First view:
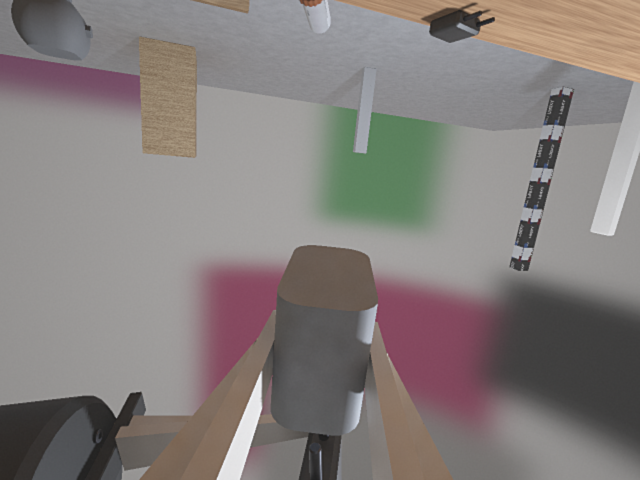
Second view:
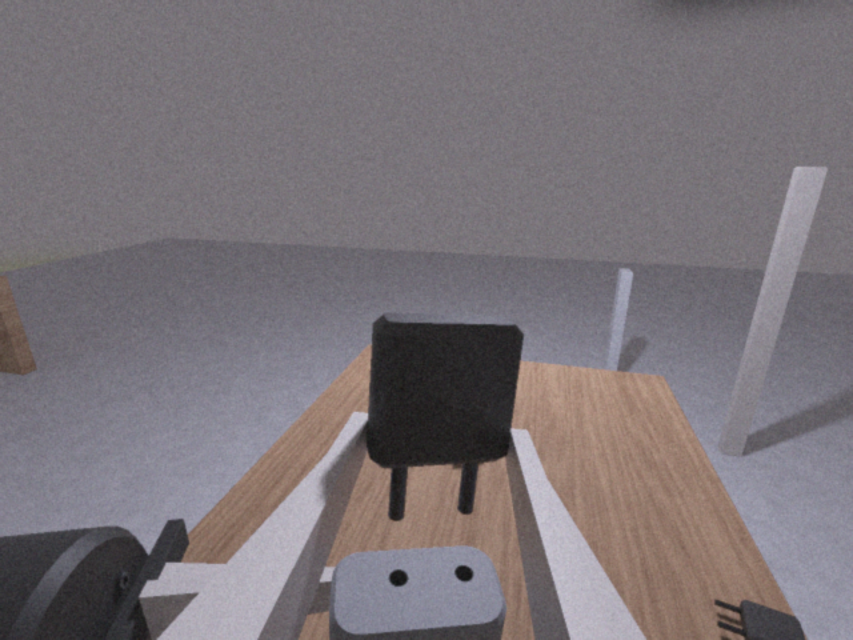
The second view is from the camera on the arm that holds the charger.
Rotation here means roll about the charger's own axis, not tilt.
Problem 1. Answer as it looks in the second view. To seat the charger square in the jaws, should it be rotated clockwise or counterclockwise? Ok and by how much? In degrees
clockwise, 18°

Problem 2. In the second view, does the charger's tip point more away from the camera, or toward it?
away

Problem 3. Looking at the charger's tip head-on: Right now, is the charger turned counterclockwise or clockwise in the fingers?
clockwise

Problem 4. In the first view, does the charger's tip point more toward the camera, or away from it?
toward

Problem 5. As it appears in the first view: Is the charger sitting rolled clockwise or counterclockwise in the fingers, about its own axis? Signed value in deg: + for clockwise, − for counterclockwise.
18
